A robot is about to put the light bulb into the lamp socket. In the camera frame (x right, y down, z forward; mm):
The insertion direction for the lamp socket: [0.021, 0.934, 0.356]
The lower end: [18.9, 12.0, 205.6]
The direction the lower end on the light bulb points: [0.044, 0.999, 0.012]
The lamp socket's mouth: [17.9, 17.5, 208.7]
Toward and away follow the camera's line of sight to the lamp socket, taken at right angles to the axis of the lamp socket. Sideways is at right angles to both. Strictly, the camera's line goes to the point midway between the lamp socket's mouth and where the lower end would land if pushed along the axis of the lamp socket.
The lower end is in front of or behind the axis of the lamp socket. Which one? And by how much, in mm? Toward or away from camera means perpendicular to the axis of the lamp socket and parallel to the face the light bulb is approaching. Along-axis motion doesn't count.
1 mm in front
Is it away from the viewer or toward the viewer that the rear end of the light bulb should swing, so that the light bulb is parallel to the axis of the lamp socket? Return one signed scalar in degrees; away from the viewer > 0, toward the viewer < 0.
-20
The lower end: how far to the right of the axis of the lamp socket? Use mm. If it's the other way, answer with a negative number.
1
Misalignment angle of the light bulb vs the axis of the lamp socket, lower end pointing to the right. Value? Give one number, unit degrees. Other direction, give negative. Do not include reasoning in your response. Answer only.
3
